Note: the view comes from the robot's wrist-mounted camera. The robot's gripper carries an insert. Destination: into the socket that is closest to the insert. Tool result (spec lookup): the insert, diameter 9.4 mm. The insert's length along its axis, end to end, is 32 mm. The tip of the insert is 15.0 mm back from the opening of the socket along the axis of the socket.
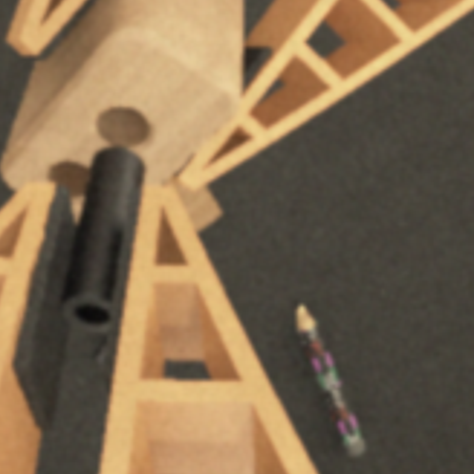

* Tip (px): [118, 166]
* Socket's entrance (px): [122, 130]
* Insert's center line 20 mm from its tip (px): [102, 254]
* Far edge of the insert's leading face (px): [114, 184]
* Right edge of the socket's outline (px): [149, 136]
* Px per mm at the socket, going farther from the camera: 3.9
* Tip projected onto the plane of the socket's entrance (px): [128, 110]
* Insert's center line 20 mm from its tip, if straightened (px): [102, 254]

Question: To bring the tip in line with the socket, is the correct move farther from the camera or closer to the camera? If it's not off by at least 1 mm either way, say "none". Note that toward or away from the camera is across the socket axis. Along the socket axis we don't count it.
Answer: Farther

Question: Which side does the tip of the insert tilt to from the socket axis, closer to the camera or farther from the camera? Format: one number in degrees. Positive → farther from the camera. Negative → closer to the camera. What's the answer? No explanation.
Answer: 0
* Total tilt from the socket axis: 0°
